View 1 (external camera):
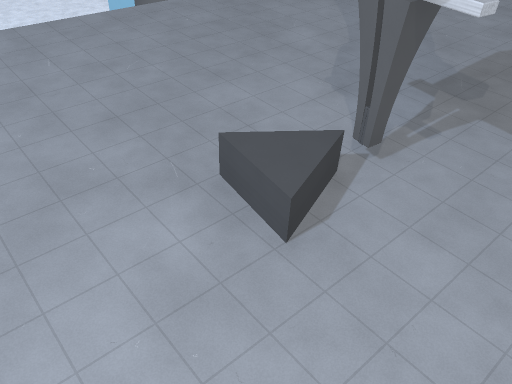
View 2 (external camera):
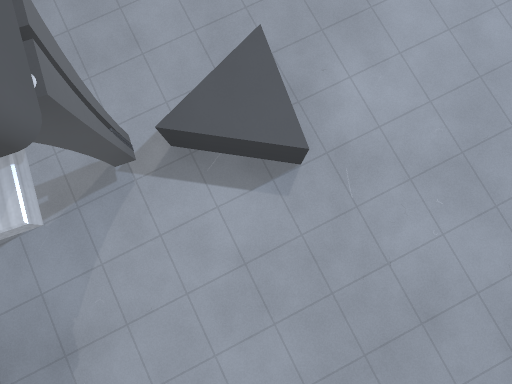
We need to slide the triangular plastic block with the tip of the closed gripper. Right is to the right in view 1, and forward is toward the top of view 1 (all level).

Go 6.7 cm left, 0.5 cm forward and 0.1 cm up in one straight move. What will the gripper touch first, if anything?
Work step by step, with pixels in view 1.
Path of the gripper's tip: [366, 141] to [262, 132]
Height above the table: 1.5 cm to 1.6 cm
Nothing is in the way.
Answer: Nothing
